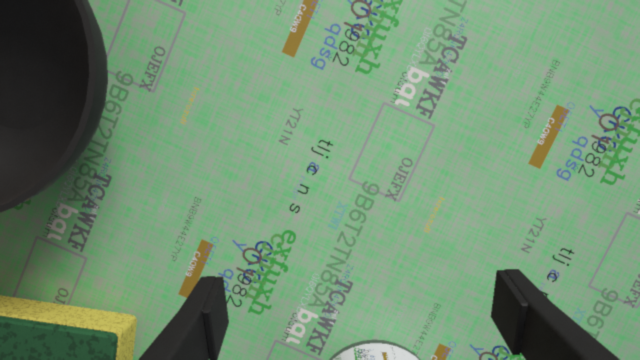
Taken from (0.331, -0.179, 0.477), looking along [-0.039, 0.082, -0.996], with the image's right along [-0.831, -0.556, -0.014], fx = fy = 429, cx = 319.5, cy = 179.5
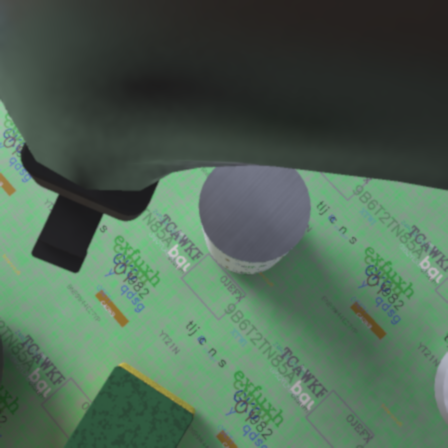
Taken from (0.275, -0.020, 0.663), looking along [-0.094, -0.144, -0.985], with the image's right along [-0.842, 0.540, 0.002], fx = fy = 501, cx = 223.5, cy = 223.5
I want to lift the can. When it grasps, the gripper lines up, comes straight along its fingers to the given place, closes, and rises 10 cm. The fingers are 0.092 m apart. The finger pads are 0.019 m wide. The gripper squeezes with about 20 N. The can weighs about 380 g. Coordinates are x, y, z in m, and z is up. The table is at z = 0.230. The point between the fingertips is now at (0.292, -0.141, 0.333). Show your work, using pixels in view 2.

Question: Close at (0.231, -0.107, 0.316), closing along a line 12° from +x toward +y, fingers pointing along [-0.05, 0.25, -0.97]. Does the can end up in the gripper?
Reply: Open fingertips: (163, 219) and (255, 132)
Their height above the table: 0.086 m
Way in: clear.
The fingers overlap it by 0.019 m from their tips.
They meet a corner or a slope.
That's too steep for friction to hold.
Answer: No
